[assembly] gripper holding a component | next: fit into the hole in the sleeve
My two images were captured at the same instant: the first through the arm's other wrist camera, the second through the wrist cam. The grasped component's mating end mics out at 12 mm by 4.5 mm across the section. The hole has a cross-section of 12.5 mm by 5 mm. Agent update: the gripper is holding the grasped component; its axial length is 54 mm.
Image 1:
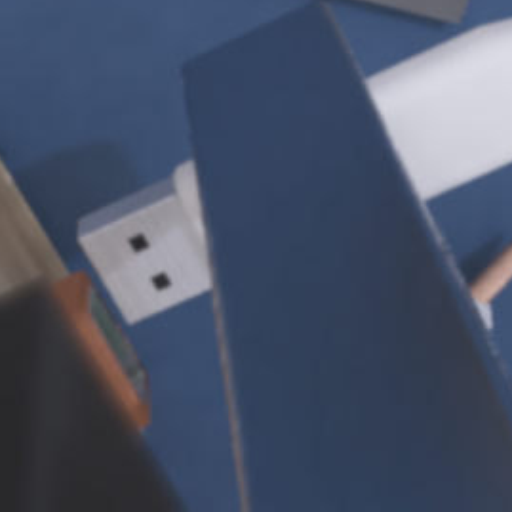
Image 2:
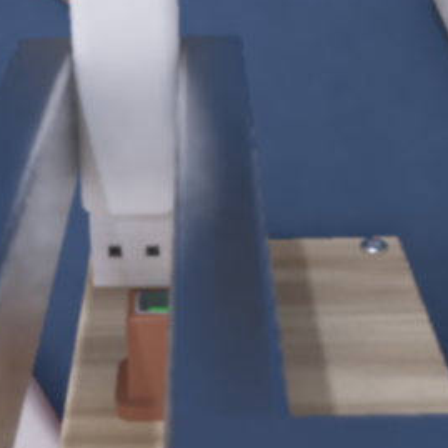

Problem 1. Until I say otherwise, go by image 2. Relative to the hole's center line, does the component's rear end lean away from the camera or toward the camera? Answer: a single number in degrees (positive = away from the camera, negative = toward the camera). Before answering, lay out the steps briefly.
If it were straight, the component would be seen about 60° from end-on
It's seen about 60° from end-on
Its rear end leans 60 - 60 = 0°
Final answer: 0
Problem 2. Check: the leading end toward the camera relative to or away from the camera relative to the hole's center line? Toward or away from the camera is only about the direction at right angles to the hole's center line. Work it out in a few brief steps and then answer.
Image 2: leading end at (136, 278), hole at (182, 301)
Image 1: leading end at (102, 272), hole at (117, 345)
Let g be the gap along the axis, d the offset away from image 2's camera, and s the offset to the right in image 2
s ≈ -6.5 mm
In image 2 it looks 3.4 mm out along the axis: 0.85 g + 0.52 d + 0.01 s = 3.4
In image 1 it looks -7.6 mm across the axis (down is positive): -0.58 d + 0.82 s = -7.6
Solving: g = 1.7 mm, d = 3.9 mm
Final answer: Away
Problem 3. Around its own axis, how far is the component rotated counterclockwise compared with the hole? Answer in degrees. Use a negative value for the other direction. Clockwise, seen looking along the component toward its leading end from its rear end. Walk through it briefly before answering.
Across its leading end, its midline runs from (94, 279) to (177, 278)
Matched to the hole, that would run from (94, 279) to (177, 277)
So it's rolled about 0°
Final answer: 0
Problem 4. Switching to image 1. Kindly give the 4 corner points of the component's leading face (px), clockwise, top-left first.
(77, 218), (127, 302), (128, 326), (76, 240)
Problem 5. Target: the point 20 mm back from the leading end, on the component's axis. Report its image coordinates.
(268, 197)
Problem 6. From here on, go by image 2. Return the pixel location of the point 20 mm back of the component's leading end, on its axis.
(130, 151)
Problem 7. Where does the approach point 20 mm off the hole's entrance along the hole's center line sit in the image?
(179, 172)
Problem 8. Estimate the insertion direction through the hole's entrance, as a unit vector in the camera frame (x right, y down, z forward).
[0.02, 0.94, 0.33]
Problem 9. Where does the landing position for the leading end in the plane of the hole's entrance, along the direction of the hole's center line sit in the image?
(136, 288)
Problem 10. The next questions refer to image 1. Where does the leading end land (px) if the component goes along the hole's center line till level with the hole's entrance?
(89, 278)
